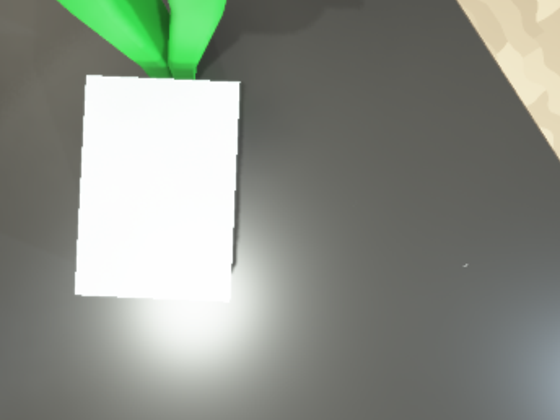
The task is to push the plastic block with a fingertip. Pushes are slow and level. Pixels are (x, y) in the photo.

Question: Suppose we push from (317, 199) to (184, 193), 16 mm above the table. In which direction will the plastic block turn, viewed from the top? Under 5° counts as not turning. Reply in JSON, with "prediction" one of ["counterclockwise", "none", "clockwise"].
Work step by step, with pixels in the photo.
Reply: In the photo, it goes mostly left.
The center of mass is at (165, 190).
The push's line passes through the center of mass.
Pushing left, through the center of mass, slides it with almost no turn.
Answer: {"prediction": "none"}
